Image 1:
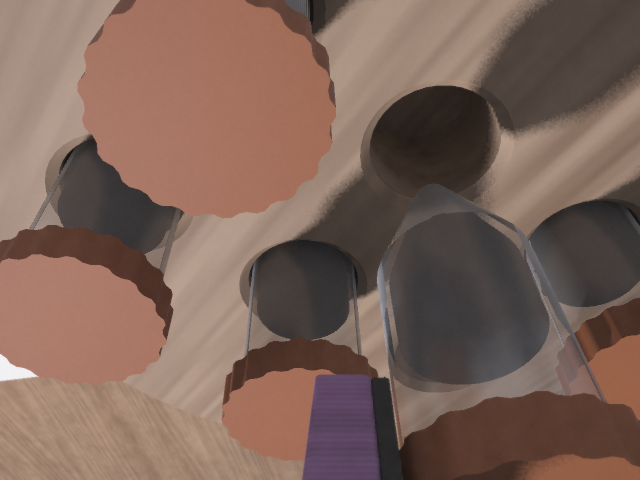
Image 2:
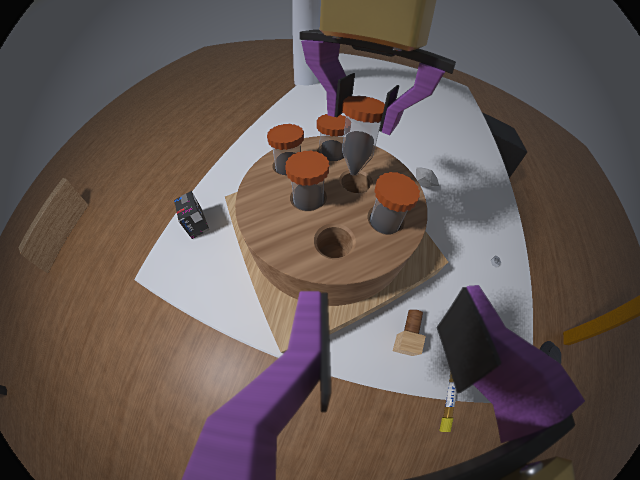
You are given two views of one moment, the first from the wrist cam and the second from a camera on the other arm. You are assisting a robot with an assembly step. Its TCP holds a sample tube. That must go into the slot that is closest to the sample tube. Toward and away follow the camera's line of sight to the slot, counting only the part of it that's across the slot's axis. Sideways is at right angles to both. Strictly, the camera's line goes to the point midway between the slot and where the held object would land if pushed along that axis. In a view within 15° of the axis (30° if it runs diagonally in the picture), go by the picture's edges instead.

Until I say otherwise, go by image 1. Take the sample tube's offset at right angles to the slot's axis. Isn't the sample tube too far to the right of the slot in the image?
No

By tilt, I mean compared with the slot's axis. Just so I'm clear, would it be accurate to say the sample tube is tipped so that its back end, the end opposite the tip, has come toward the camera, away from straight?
Yes

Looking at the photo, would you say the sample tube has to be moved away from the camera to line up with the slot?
No

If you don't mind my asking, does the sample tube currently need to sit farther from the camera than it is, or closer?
closer

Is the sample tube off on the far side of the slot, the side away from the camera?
Yes
